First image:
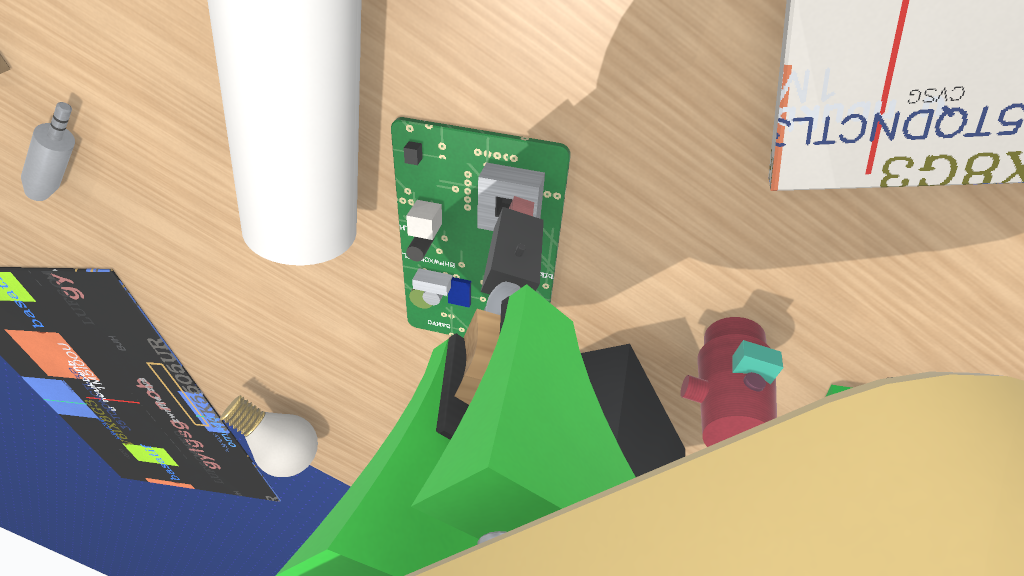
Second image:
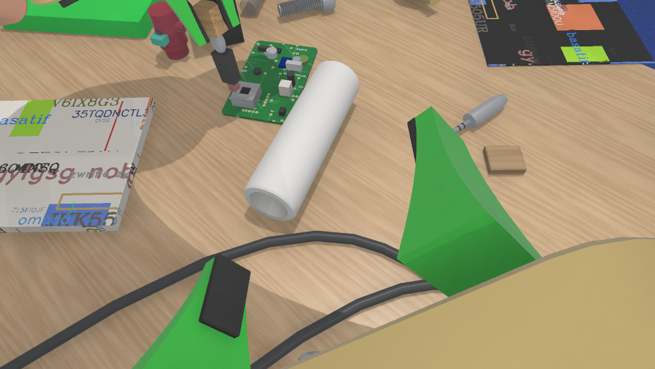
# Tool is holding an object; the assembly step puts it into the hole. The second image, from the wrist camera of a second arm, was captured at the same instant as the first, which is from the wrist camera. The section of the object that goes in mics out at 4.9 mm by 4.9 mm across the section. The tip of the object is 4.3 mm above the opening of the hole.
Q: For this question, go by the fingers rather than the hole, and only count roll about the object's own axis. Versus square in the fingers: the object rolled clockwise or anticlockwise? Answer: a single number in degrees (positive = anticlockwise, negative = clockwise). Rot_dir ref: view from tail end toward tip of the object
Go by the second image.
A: 27
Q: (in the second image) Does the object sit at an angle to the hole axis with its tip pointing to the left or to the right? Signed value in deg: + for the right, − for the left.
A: 4
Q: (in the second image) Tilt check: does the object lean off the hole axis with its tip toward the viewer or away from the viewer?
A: toward
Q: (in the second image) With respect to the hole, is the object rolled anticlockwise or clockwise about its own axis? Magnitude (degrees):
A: clockwise, 16°
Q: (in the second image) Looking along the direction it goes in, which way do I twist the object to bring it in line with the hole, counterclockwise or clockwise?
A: Twist it 16° counterclockwise.
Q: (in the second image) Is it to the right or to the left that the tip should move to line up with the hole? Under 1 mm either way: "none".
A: right
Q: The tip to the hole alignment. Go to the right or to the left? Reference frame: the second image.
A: right
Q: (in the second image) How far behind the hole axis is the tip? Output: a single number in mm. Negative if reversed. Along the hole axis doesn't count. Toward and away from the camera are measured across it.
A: -2
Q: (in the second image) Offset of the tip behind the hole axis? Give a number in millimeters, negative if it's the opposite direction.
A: -2
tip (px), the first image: (520, 206)
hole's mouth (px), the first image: (506, 208)
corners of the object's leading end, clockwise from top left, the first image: (514, 195), (534, 201), (527, 217), (507, 210)
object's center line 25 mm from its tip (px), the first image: (510, 285)
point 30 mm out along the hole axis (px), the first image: (471, 286)
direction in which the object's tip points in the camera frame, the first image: [0.10, -0.75, 0.66]
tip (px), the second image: (235, 89)
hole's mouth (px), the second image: (245, 90)
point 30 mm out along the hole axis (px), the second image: (235, 50)
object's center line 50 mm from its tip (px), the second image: (206, 9)
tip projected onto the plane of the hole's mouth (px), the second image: (236, 94)
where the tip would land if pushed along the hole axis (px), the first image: (525, 196)
